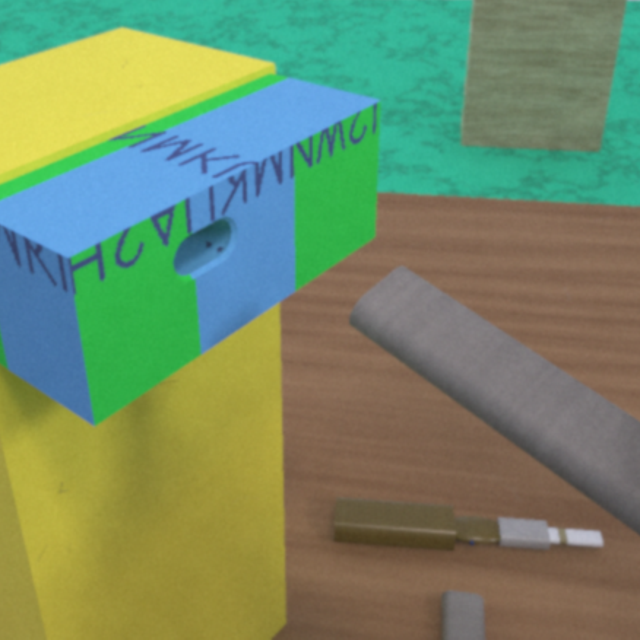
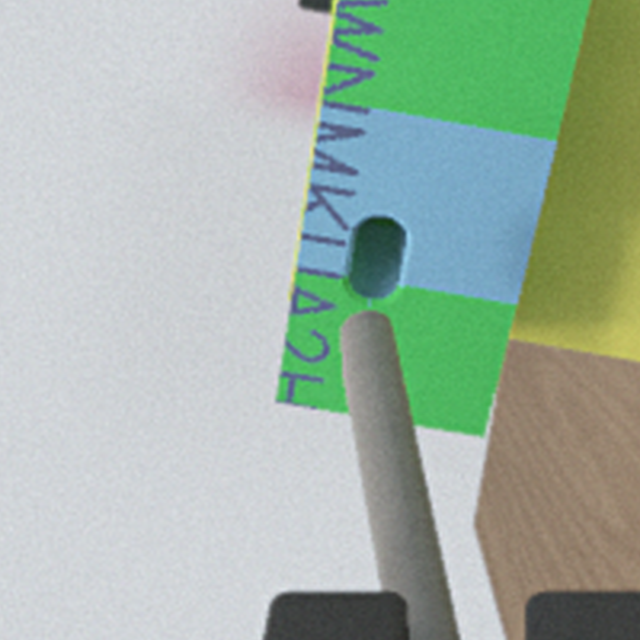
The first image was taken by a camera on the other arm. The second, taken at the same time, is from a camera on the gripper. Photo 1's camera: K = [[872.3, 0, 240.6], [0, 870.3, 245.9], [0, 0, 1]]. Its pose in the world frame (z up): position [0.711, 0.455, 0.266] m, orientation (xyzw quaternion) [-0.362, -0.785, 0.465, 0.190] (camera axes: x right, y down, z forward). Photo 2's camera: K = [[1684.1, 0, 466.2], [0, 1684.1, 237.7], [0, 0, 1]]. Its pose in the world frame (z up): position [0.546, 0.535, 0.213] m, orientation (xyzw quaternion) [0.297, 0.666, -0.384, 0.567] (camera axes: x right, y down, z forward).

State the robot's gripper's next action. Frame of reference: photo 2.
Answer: Swing the held piece's tail end 13° left and 3° towards the camera, pivoting on its tip. Turn it 11° clockwise, as seen from its tail end. Shift the held piece 4.8 mm away from the camera. Then guide it straight in.

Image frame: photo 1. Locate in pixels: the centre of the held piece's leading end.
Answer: (377, 295)

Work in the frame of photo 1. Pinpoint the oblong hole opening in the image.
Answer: (206, 248)

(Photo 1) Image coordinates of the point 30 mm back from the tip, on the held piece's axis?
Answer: (613, 458)

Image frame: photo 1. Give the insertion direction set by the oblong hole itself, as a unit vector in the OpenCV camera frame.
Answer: [-0.74, -0.31, 0.59]

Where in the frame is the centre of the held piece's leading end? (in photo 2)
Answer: (367, 352)

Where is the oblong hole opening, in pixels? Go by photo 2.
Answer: (377, 261)

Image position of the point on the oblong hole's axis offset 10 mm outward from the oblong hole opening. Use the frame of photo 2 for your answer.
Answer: (368, 315)

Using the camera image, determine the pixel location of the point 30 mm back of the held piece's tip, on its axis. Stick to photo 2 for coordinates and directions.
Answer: (416, 599)

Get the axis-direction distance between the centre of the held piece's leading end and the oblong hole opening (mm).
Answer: 22.9 mm

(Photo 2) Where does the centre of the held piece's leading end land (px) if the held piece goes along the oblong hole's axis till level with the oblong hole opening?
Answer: (387, 223)

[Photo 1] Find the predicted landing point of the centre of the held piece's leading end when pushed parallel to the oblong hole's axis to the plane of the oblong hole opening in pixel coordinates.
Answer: (232, 236)

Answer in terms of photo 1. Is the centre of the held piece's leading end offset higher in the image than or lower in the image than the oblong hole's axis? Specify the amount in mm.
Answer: higher, 2.7 mm

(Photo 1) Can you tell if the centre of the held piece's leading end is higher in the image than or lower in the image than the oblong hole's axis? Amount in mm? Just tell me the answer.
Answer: higher, 2.7 mm
